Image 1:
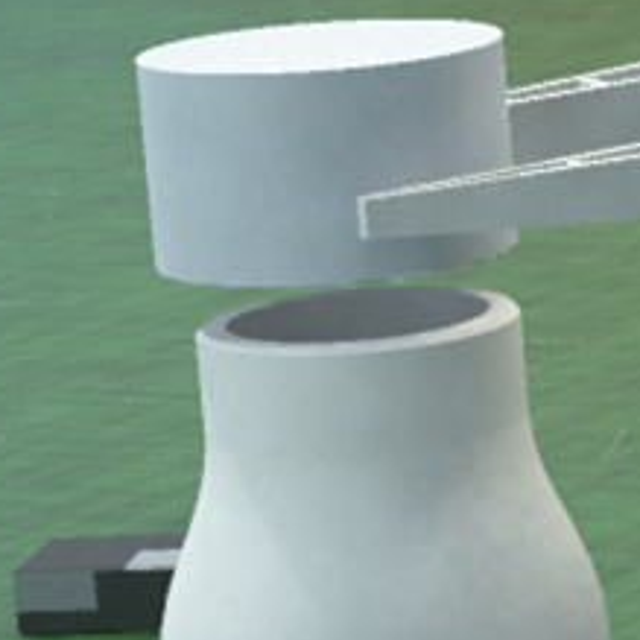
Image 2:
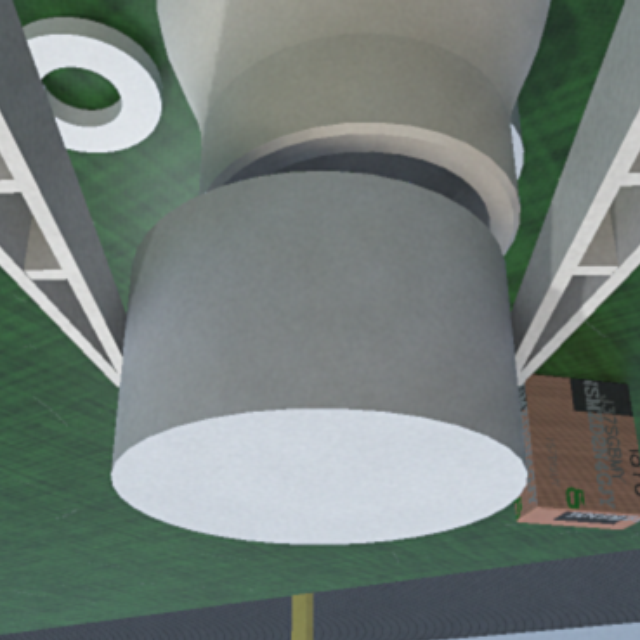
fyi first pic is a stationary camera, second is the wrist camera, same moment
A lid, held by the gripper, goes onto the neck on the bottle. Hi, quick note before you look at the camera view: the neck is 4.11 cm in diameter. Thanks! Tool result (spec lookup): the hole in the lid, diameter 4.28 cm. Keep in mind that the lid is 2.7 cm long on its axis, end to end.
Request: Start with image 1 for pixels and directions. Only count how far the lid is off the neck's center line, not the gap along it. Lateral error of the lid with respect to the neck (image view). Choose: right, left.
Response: Left

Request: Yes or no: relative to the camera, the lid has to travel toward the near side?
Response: Yes

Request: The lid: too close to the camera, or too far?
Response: Too far

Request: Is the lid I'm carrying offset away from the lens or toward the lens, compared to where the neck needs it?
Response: It's offset away from the lens.
